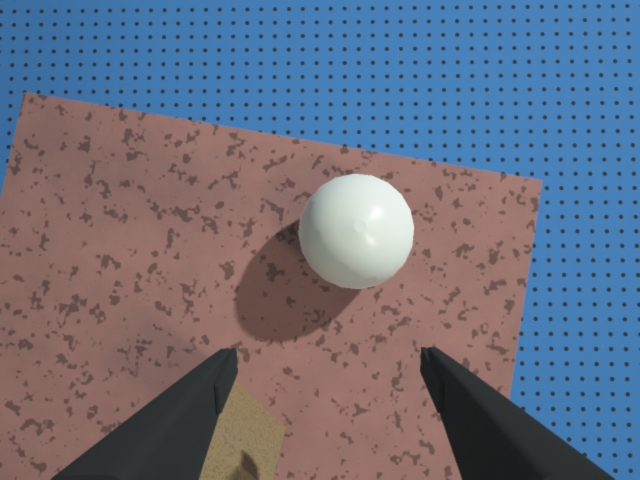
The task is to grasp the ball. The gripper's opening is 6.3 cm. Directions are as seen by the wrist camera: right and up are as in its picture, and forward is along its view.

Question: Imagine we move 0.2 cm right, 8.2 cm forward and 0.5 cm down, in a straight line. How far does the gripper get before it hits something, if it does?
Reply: All the way

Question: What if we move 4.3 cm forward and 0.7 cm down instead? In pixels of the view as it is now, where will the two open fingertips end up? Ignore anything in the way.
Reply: (256, 347) and (397, 347)

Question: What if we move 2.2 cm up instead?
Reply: (237, 296) and (420, 295)

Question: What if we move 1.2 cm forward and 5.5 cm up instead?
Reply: (244, 205) and (412, 203)

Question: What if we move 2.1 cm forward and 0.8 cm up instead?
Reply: (248, 325) and (407, 324)

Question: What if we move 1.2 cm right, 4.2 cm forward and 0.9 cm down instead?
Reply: (283, 353) and (424, 352)

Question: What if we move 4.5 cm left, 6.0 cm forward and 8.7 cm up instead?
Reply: (170, 148) and (298, 146)

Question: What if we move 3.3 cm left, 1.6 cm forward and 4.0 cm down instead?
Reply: (160, 452) and (324, 452)
